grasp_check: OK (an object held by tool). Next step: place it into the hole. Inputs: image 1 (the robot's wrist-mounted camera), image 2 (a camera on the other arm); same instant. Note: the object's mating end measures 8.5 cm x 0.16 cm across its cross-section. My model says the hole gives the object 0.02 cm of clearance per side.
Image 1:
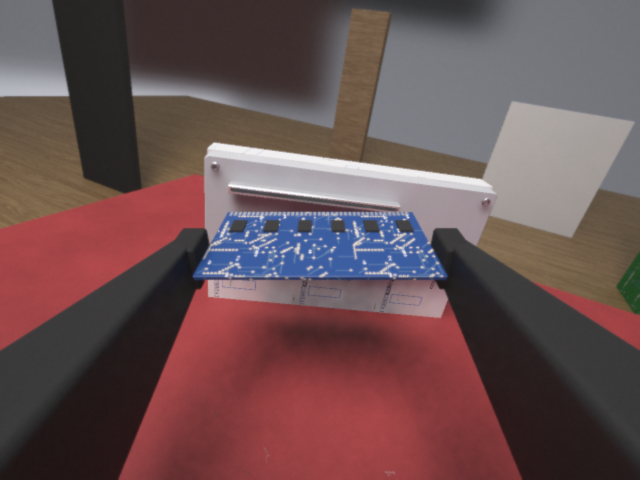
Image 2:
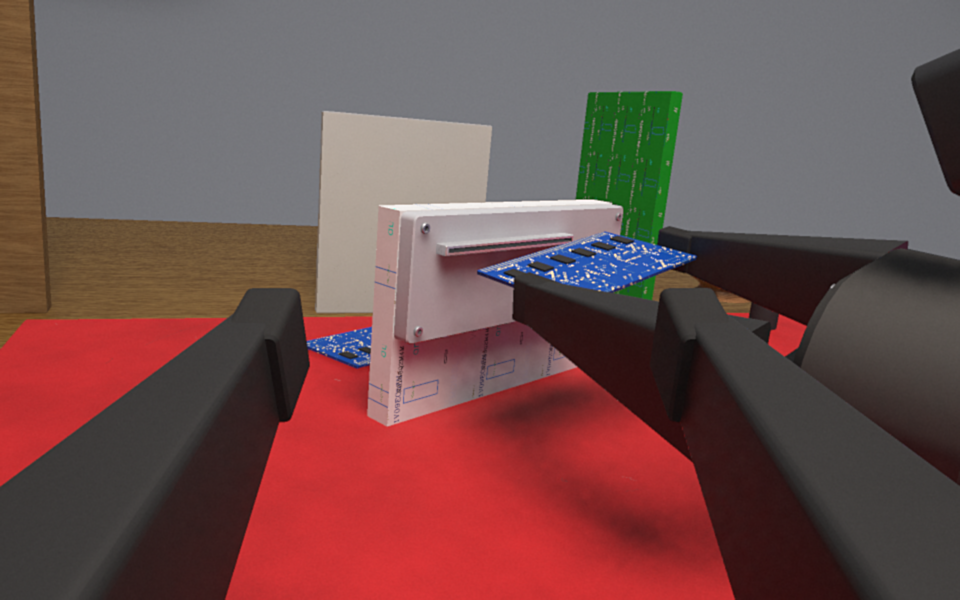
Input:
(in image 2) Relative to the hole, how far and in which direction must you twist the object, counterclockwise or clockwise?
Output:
Twist it 8.4° clockwise.
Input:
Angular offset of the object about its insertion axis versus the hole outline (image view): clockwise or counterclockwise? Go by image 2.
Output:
counterclockwise
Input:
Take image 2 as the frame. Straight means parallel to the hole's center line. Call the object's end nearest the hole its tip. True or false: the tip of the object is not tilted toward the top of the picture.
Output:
False
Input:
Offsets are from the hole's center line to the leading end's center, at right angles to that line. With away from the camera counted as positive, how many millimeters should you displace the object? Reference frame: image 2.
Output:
-1.4 mm
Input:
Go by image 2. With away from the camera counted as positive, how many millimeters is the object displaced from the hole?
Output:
1.4 mm
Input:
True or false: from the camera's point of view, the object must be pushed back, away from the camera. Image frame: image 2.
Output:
False
